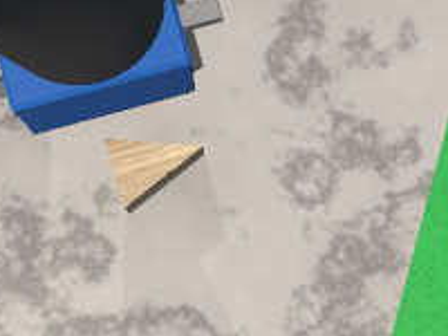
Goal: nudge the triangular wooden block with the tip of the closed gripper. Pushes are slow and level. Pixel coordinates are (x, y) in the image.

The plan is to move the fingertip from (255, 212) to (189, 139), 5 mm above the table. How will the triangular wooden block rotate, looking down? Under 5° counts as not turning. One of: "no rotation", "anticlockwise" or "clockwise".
anticlockwise
